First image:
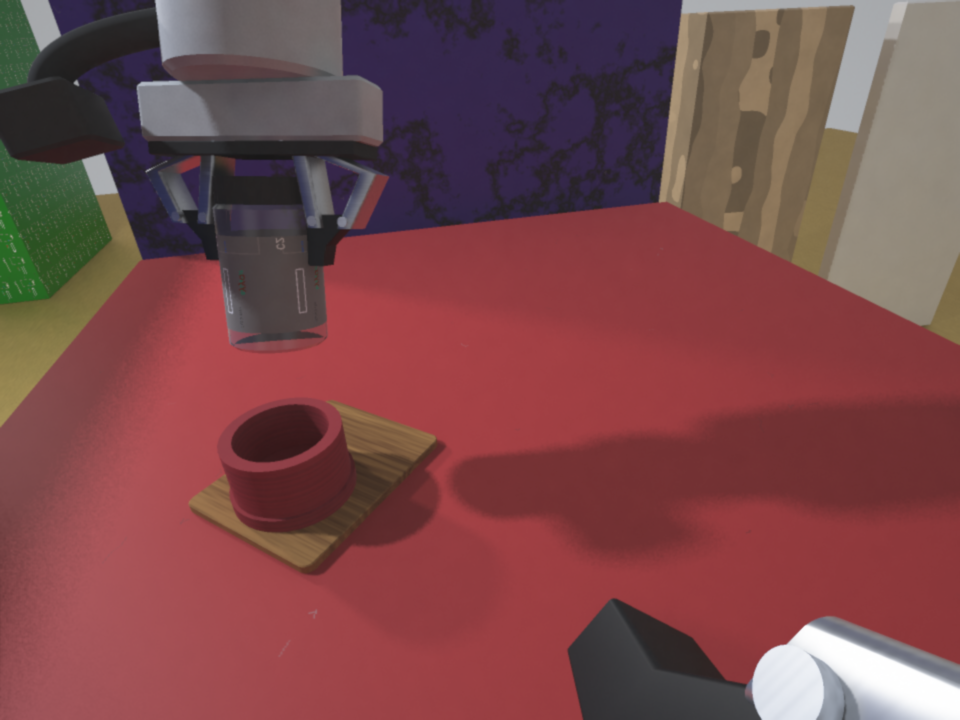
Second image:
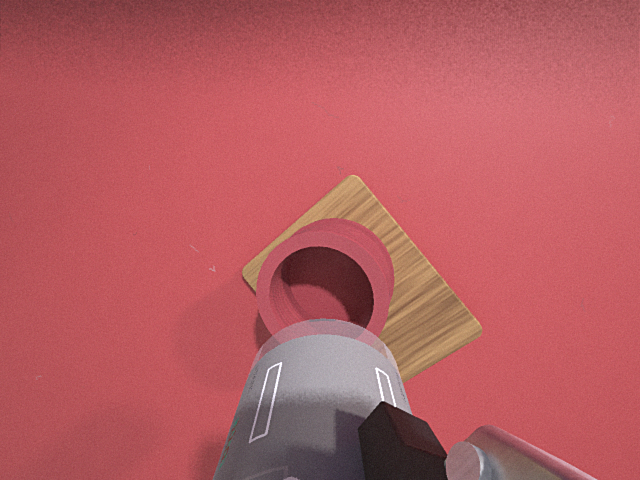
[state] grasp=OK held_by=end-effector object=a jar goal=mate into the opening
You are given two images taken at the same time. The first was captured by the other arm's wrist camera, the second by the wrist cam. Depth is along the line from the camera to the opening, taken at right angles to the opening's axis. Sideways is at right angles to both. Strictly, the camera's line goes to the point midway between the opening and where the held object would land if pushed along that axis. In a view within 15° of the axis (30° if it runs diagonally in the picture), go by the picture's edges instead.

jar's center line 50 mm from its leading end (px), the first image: (270, 241)
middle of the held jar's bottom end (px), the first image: (280, 341)

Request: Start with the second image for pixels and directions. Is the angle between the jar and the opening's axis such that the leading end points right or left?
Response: left

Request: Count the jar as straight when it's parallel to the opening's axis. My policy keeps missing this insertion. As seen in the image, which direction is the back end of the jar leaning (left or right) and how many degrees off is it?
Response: Right, 13.6 degrees
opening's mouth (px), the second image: (319, 299)

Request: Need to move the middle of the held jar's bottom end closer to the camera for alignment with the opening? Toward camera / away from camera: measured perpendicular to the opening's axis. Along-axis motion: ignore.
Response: yes

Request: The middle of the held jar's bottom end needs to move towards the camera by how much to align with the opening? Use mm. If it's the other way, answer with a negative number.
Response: 4
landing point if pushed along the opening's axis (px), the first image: (298, 414)
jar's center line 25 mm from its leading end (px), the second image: (323, 451)
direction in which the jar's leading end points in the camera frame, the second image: [0.01, -0.30, 0.95]

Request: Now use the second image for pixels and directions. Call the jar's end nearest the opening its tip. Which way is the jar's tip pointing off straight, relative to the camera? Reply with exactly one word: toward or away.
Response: toward

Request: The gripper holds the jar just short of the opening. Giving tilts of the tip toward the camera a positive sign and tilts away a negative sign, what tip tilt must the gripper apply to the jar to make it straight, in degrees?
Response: -1.7°
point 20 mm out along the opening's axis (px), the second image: (308, 316)
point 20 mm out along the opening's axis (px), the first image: (272, 400)
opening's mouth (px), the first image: (280, 431)
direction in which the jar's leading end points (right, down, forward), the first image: [-0.01, 0.96, 0.29]
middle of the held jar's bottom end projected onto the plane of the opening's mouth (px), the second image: (345, 321)
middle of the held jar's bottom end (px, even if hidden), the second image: (324, 379)
